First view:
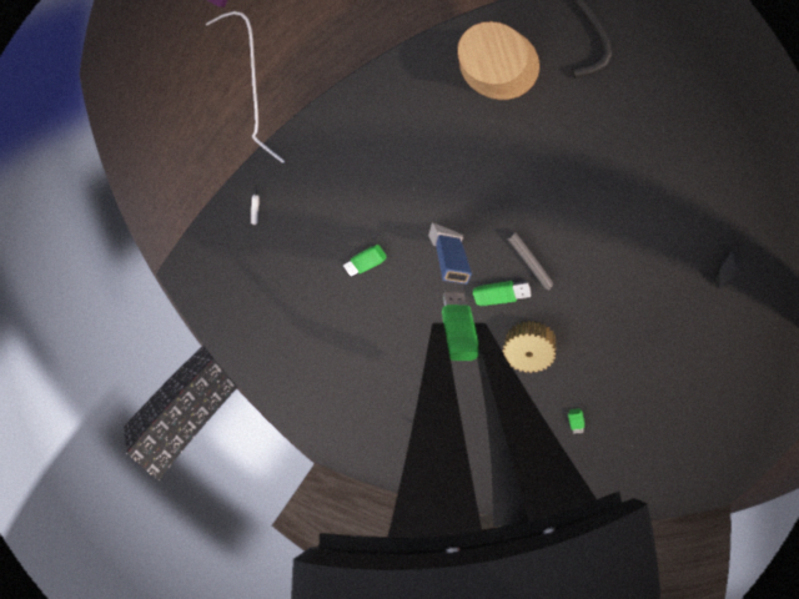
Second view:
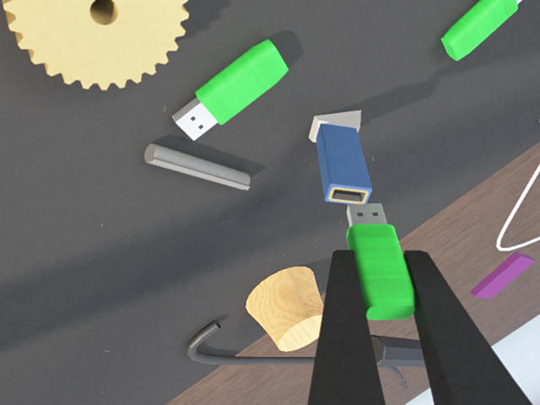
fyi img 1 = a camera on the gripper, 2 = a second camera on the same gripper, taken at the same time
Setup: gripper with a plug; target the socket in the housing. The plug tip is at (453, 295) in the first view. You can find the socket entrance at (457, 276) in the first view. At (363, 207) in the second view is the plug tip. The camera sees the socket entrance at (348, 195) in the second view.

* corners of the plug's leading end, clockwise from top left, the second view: (348, 203), (381, 202), (379, 211), (346, 212)
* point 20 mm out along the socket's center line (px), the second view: (356, 233)
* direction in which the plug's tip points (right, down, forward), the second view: [-0.03, -0.69, 0.73]
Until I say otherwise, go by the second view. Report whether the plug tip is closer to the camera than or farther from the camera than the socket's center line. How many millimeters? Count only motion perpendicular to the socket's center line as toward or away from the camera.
closer, 3.6 mm
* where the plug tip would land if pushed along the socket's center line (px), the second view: (358, 186)
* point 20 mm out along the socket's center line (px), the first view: (462, 299)
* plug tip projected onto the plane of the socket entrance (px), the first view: (450, 282)
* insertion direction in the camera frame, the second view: [-0.02, -0.68, 0.73]
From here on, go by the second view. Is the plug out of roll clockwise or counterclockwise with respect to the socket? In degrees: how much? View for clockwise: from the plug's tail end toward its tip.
counterclockwise, 9°
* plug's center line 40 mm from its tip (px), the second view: (387, 300)
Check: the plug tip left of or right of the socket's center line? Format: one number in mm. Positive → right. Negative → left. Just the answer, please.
4.6
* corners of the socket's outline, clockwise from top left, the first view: (448, 272), (467, 275), (465, 281), (446, 278)
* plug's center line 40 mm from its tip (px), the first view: (462, 349)
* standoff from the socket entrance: 11.6 mm
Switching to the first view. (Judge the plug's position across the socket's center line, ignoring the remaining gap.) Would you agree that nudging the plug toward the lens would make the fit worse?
No
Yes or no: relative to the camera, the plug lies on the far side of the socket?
Yes
